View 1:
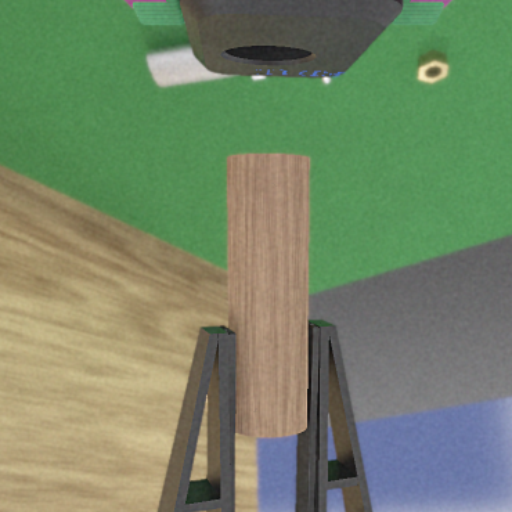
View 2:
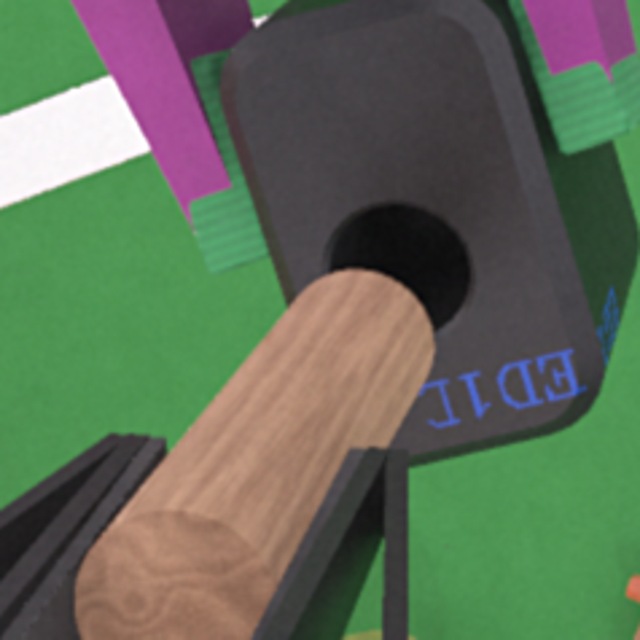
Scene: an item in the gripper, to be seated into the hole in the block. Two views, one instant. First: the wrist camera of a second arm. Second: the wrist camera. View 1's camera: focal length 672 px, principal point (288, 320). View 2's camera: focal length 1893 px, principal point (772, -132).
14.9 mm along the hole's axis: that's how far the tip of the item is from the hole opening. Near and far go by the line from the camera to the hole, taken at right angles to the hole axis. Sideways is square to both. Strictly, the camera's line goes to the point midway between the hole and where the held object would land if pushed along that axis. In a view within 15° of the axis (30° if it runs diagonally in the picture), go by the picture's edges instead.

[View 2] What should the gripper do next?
It's lined up and straight, so guide it straight in.
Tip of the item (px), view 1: (268, 157)
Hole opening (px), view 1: (268, 56)
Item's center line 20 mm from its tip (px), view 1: (268, 286)
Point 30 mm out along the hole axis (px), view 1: (266, 255)
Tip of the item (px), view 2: (358, 343)
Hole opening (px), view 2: (398, 275)
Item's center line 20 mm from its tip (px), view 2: (287, 447)
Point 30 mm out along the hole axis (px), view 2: (305, 426)
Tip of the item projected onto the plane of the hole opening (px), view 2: (399, 275)
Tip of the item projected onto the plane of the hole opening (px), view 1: (269, 56)
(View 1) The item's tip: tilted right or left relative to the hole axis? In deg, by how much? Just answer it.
1° left
